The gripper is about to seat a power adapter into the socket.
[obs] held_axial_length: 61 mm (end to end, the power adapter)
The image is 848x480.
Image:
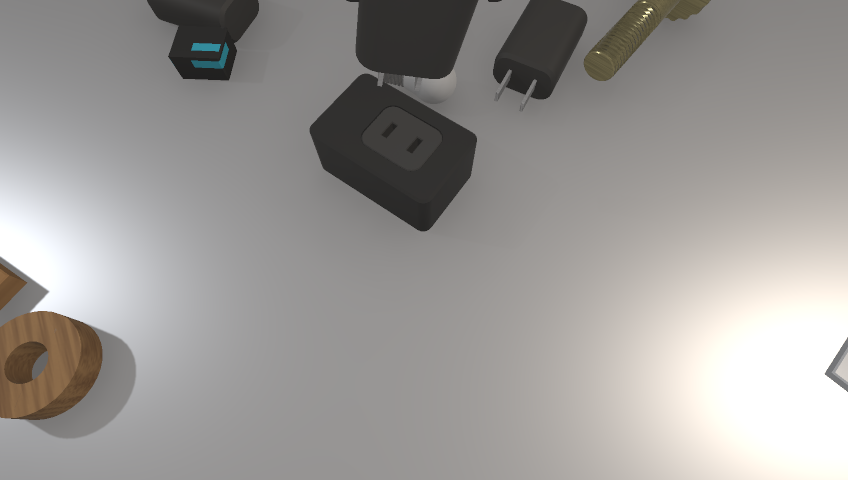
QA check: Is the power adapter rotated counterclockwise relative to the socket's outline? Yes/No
Yes
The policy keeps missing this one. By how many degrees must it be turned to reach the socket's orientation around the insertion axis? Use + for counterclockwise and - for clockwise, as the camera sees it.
-35°
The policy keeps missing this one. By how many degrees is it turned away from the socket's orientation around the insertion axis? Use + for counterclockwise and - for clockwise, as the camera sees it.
35°
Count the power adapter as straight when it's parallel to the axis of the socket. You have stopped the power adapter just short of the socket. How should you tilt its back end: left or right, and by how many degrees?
Left, 10°
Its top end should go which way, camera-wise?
Away from the camera.
